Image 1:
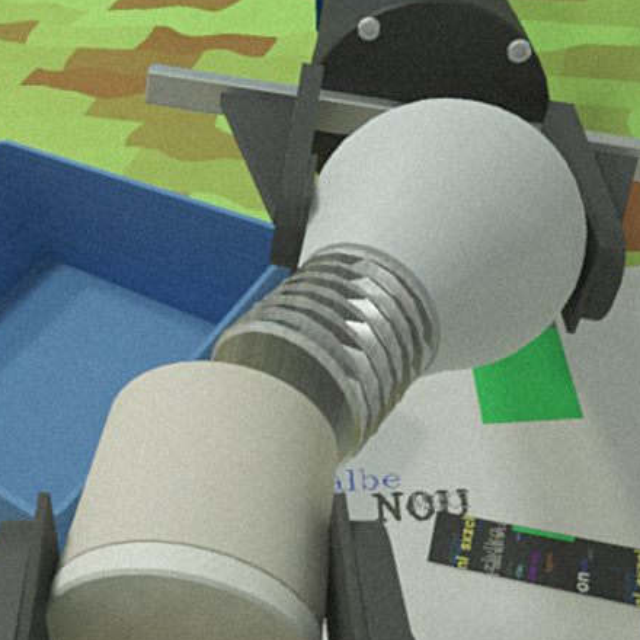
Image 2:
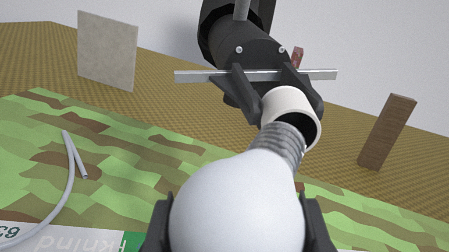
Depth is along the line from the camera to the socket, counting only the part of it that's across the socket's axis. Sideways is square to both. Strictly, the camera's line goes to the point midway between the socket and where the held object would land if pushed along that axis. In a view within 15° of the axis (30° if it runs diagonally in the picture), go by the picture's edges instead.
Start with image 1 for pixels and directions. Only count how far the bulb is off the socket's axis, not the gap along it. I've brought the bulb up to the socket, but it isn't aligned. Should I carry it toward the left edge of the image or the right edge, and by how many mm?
The left edge, 7.0 mm
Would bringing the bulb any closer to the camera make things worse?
Yes
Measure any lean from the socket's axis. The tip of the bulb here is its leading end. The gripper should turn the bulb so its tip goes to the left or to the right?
So the tip goes to the right.
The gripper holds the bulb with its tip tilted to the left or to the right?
The tip is tilted to the left.
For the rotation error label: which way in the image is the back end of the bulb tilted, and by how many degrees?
Right, 26°
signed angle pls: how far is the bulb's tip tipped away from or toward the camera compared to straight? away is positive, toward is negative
-3°
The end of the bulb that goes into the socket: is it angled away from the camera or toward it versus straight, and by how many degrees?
Toward the camera, 3°
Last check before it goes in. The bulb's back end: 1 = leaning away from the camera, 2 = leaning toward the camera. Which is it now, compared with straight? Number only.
1
